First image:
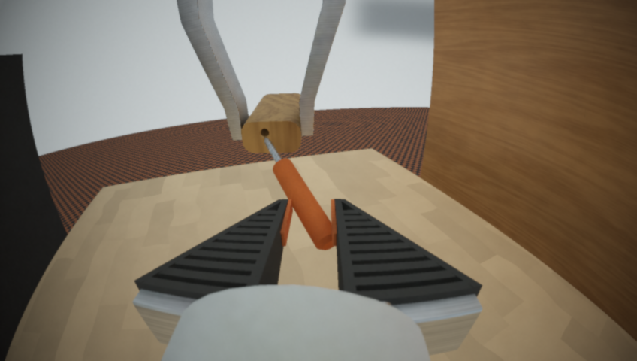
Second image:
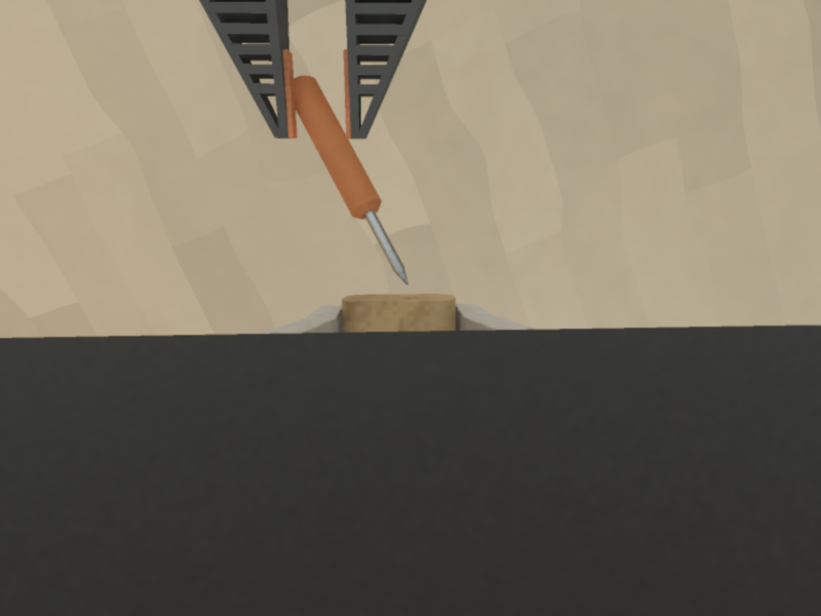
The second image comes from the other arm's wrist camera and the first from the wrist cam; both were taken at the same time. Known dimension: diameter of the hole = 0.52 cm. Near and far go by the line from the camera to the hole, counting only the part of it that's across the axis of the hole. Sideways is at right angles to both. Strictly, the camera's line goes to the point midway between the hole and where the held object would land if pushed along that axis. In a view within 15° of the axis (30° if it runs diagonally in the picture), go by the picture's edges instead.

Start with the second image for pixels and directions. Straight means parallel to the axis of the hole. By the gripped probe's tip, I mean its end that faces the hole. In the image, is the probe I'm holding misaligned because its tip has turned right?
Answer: Yes
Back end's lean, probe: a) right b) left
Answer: b
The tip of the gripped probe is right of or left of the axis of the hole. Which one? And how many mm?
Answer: left, 0.6 mm
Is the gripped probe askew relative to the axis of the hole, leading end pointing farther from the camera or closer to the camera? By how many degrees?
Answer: closer, 15°
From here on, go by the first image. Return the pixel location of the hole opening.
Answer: [264, 133]
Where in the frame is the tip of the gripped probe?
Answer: [264, 136]
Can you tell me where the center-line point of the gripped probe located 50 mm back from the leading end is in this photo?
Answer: [300, 197]
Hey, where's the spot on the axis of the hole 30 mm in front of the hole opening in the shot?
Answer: [254, 157]
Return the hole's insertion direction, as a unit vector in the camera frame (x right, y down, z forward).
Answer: [0.00, -0.56, 0.83]
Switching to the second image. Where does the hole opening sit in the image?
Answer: [409, 298]
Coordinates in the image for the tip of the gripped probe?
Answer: [407, 284]
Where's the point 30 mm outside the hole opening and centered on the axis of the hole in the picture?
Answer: [408, 202]
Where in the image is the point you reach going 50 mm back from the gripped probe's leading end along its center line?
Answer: [336, 152]
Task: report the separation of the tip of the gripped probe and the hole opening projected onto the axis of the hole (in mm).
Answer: 4.3 mm
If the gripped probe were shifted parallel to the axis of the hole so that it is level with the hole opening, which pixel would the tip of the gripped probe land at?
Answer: [407, 298]
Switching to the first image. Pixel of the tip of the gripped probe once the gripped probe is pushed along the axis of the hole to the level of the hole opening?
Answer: [265, 133]
